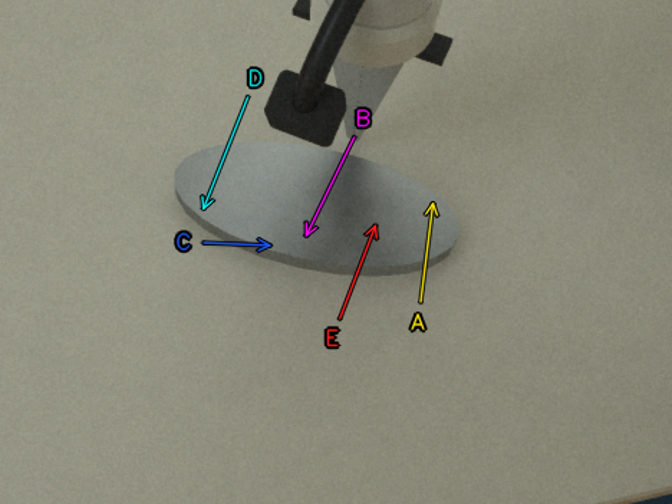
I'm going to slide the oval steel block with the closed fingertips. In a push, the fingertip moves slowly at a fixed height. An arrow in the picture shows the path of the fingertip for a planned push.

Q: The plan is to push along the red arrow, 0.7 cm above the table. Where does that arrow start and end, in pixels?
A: From (339, 318) to (375, 225)

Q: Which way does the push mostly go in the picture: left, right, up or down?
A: up

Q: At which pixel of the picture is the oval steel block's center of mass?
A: (313, 207)

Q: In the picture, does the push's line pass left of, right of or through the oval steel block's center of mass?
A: Right of it

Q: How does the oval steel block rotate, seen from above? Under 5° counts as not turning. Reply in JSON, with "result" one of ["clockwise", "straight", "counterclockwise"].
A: {"result": "counterclockwise"}
